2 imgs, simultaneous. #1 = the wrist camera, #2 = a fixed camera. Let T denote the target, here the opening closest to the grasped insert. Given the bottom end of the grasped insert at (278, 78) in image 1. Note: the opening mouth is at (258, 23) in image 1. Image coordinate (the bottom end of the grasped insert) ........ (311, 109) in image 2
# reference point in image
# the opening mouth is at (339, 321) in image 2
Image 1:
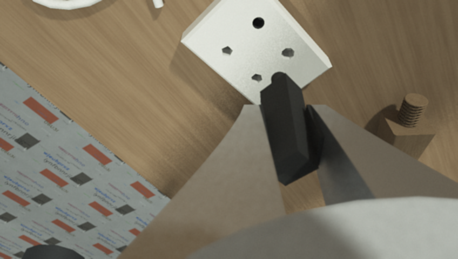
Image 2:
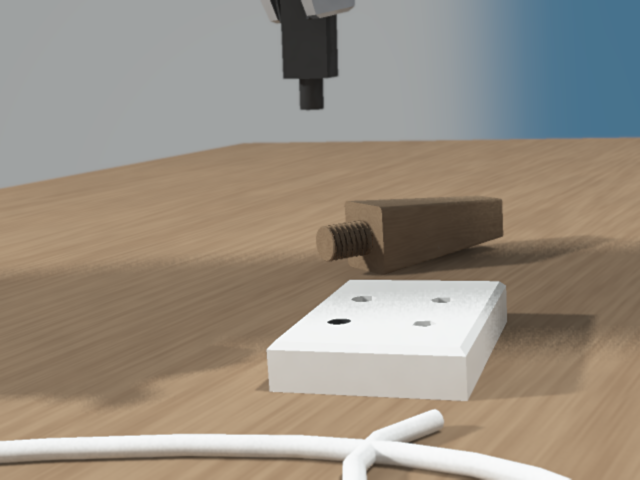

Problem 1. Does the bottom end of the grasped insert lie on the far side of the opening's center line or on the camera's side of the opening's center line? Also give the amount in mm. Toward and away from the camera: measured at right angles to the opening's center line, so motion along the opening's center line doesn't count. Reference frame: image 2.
3.0 mm to the far side
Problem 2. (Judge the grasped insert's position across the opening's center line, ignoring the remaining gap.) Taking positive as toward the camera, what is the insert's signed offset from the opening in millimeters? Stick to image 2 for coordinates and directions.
-3.0 mm
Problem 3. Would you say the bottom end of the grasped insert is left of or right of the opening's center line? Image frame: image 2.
left
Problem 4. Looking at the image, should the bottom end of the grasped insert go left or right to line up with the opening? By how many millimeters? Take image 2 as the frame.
4.2 mm right
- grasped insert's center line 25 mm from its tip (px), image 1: (283, 114)
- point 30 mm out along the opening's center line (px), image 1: (262, 46)
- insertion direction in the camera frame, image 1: [0.00, -0.66, 0.75]
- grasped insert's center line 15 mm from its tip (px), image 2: (310, 57)
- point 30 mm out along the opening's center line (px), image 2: (333, 224)
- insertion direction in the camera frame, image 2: [0.06, 0.98, 0.18]
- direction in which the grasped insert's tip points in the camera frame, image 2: [0.03, 0.98, 0.20]
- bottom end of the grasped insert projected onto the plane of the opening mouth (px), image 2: (325, 319)
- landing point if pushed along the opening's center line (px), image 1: (266, 19)
